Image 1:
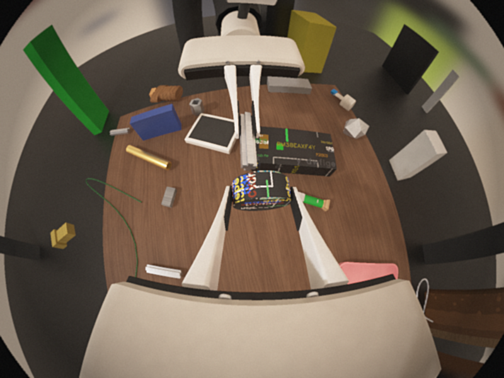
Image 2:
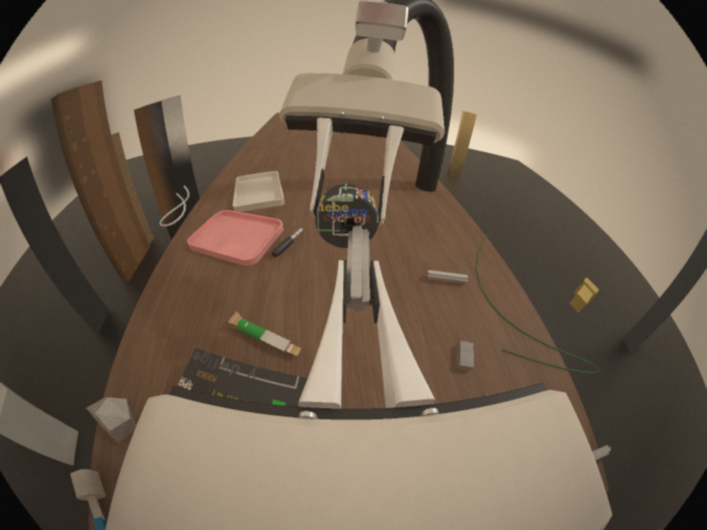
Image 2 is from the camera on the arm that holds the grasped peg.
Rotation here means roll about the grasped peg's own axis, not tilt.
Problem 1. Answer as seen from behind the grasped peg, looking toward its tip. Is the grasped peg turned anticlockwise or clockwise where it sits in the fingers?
anticlockwise

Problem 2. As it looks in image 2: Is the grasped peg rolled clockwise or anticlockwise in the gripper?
anticlockwise

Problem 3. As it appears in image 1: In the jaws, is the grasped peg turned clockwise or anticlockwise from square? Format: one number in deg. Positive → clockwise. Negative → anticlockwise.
13.2
